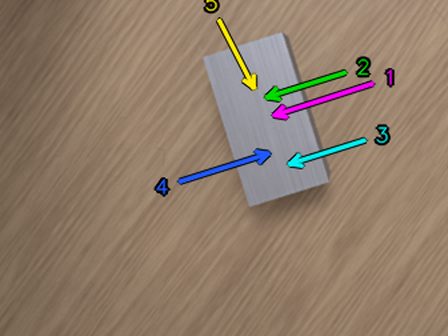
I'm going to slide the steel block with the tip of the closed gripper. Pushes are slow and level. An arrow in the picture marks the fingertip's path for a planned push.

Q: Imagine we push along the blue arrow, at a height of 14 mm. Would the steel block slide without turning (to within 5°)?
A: No.
